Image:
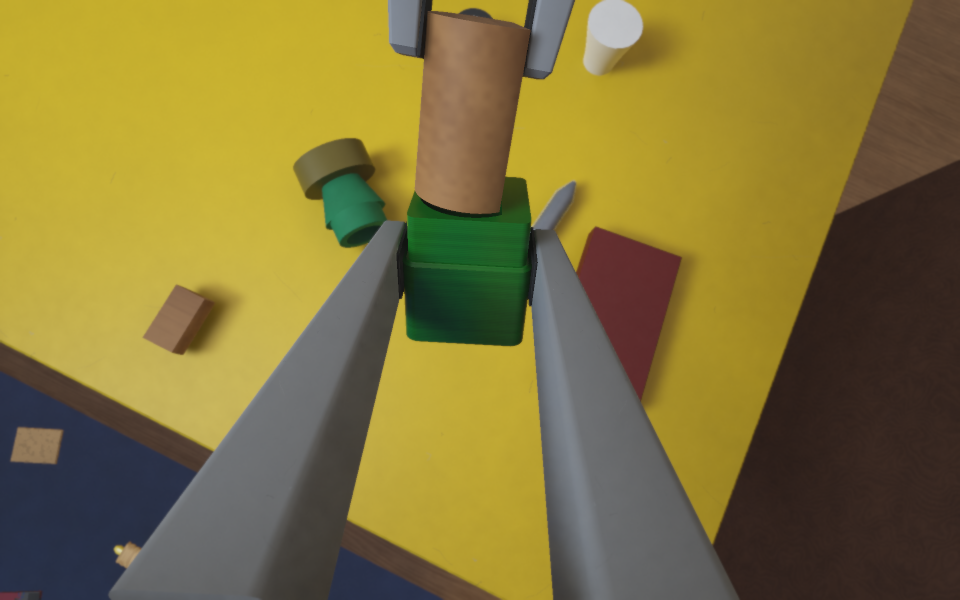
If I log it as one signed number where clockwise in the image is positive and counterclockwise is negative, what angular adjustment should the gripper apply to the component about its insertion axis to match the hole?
7.6°
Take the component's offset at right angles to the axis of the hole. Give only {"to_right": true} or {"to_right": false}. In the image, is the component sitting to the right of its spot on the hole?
{"to_right": false}
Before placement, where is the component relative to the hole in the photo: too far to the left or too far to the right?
It's too far to the left.
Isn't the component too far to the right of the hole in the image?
No
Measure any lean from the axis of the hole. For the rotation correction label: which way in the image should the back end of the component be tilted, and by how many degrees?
Left, 5.2°
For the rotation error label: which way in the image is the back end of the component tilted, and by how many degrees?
Right, 5.2°
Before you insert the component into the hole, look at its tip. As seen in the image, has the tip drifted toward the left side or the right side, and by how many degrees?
The left side, 5.2 degrees
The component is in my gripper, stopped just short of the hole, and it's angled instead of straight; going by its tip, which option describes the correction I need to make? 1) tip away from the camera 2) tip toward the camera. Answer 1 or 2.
1
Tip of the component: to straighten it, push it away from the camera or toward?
Away
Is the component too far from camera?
No
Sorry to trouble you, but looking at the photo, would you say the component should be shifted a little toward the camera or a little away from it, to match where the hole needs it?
away
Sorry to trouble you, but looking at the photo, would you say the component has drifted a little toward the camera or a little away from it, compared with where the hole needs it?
toward
